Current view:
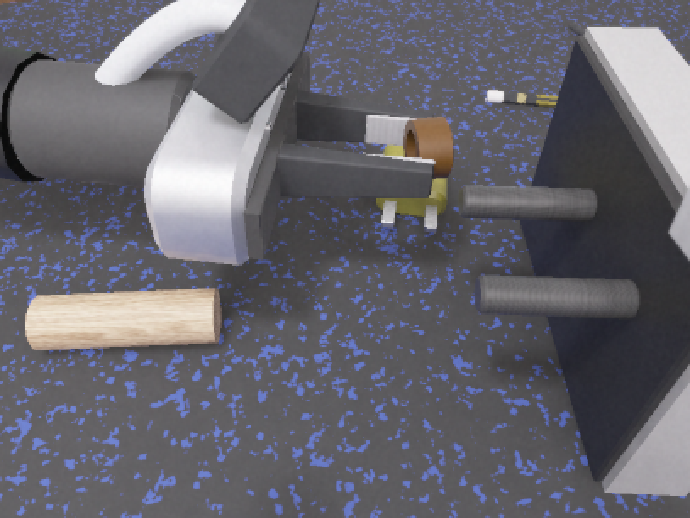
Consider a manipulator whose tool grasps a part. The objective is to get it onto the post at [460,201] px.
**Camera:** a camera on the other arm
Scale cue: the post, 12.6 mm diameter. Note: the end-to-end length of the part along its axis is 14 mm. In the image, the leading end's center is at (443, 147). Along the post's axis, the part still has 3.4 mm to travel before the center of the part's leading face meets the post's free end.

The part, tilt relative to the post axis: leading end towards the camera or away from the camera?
Away

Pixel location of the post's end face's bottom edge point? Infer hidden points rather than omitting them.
(460, 215)

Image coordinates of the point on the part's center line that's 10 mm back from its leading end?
(420, 149)

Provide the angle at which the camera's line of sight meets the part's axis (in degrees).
73°

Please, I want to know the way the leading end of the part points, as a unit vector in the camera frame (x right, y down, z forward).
[0.99, -0.09, 0.09]

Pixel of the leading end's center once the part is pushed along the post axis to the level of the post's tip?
(452, 147)
